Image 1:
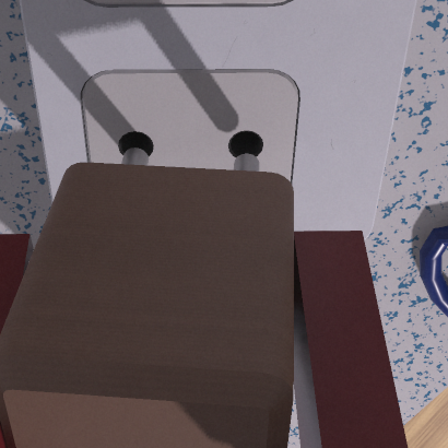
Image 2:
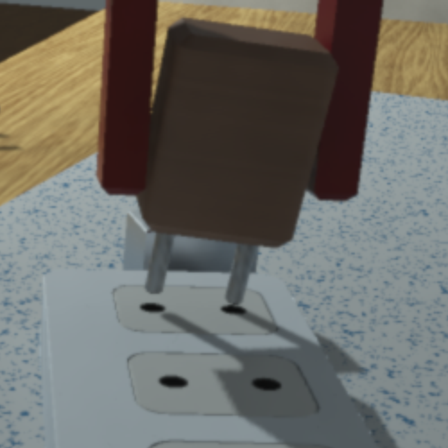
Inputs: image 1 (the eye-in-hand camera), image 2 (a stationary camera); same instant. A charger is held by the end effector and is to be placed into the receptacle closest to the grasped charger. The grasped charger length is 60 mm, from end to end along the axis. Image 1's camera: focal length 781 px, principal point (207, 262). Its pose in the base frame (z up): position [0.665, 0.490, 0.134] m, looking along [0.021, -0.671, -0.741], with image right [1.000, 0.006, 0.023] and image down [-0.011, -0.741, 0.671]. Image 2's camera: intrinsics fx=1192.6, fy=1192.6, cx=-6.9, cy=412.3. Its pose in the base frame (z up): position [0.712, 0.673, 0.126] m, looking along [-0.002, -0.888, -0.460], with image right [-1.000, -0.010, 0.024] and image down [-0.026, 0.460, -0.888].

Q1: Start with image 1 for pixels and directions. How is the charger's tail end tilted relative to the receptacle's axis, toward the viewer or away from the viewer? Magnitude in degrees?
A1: 1° toward
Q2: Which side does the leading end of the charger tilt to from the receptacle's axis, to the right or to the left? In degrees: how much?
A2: 6° right
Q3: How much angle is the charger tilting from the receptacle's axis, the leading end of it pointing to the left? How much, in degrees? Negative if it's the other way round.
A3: -6
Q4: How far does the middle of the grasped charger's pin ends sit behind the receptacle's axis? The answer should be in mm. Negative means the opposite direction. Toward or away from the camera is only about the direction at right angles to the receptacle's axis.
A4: 1.1
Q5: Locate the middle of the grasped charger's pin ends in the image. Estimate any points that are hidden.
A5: (191, 159)
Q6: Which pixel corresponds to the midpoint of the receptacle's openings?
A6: (190, 145)
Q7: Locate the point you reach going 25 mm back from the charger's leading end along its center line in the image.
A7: (174, 253)
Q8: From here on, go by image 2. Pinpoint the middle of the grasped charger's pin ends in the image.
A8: (193, 296)
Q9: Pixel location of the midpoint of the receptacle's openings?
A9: (193, 308)
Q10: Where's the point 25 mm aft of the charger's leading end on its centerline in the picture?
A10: (216, 194)
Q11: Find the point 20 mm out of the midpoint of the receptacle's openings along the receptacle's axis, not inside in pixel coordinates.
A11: (201, 226)
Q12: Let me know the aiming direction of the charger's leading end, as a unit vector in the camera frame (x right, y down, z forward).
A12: [-0.13, 0.87, 0.48]
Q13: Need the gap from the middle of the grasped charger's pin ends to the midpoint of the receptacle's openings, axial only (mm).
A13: 2.7
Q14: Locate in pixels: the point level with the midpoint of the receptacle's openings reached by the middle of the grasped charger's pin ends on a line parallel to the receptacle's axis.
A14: (192, 307)
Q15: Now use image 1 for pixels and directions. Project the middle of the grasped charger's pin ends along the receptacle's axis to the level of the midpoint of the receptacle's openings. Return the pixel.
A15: (191, 151)
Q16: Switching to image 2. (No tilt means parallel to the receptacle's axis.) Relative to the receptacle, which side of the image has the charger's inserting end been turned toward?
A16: Left
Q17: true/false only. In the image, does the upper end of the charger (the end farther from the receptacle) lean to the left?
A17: false
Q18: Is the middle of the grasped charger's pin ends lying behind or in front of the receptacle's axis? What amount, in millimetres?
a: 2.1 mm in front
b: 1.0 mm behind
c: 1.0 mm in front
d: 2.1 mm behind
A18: b
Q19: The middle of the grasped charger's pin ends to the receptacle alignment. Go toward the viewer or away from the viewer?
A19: toward
